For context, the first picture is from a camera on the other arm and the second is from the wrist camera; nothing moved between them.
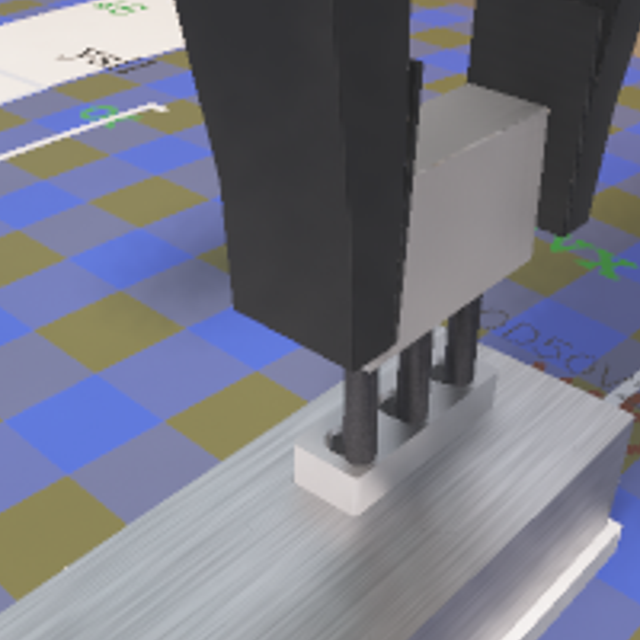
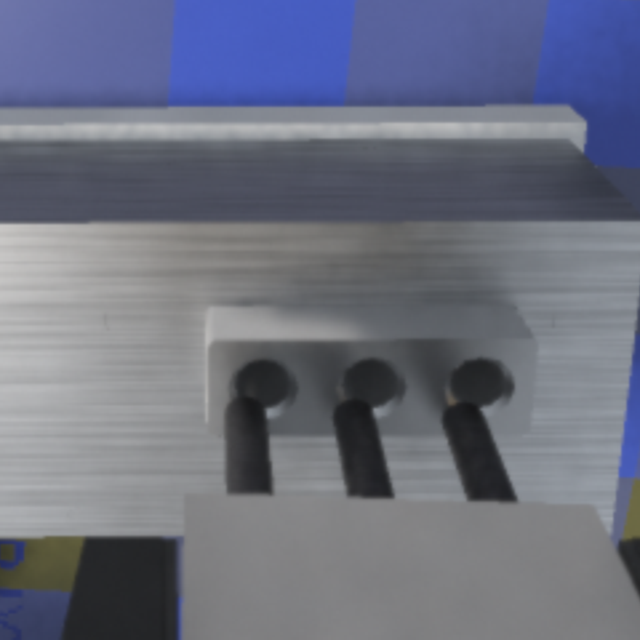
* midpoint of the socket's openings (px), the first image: [401, 403]
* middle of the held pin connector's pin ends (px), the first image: [411, 414]
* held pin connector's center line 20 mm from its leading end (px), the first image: [418, 299]
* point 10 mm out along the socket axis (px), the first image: [406, 348]
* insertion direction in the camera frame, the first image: [-0.02, 0.76, 0.65]
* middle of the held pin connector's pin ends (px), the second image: [353, 417]
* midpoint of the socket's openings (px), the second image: [371, 388]
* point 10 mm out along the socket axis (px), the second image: [389, 446]
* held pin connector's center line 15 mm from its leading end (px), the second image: [374, 512]
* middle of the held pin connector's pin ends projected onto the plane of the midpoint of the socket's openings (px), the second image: [352, 413]
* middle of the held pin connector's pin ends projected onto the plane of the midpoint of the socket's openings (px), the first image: [411, 418]

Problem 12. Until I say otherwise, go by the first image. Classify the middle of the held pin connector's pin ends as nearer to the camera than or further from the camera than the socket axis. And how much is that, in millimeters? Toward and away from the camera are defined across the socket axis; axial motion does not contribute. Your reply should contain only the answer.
3 mm nearer

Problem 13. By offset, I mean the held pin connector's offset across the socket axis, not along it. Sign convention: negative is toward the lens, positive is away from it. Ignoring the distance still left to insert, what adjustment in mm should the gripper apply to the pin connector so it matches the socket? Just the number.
3

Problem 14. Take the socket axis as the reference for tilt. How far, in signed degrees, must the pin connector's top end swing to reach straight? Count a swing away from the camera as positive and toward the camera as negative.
+1.9°

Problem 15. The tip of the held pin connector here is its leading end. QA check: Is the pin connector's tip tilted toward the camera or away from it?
The tip is tilted 1.9° away from the camera.

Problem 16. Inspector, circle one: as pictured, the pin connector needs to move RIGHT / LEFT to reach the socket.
Left

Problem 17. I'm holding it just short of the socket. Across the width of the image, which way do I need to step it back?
To the left.
